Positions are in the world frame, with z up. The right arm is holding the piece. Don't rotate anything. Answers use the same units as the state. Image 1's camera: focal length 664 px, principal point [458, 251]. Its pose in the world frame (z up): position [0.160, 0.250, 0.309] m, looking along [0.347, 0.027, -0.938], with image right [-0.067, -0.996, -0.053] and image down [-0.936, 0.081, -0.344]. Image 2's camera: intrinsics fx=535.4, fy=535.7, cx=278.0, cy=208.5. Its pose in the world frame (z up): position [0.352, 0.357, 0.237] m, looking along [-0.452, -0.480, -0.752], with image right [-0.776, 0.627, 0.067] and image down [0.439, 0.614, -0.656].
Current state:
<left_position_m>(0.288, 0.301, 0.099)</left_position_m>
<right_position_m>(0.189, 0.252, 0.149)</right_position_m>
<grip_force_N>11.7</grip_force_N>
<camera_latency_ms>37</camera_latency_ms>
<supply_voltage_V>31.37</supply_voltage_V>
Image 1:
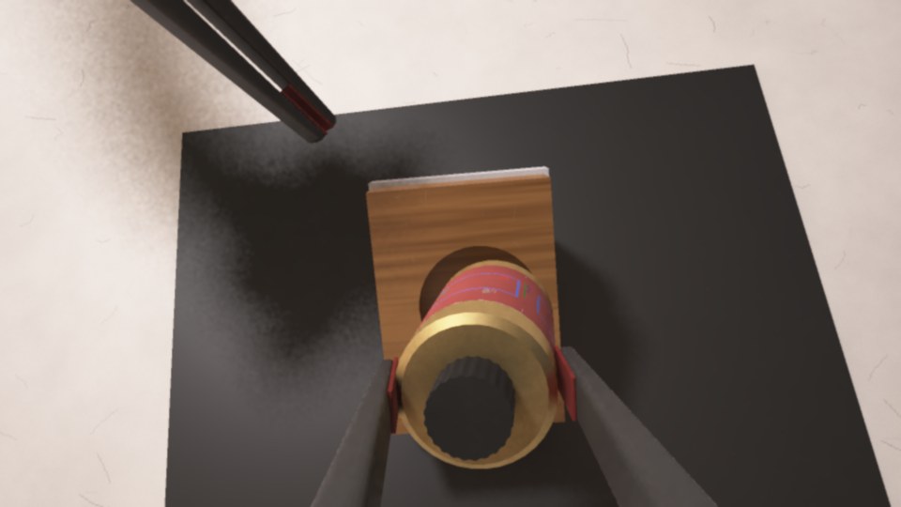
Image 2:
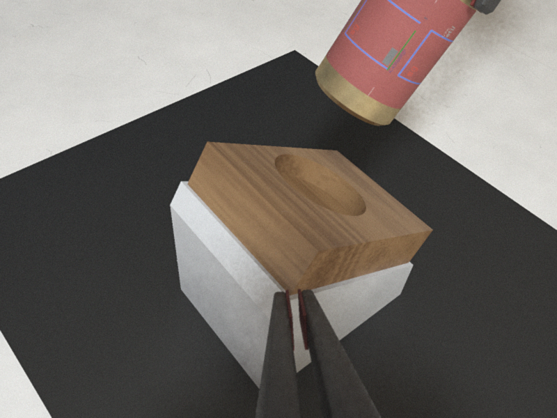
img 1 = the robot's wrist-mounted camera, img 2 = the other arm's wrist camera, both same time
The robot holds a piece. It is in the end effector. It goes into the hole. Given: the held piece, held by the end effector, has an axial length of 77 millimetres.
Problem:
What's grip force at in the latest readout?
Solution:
11.7 N

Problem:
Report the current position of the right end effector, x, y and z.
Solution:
(0.189, 0.252, 0.149)
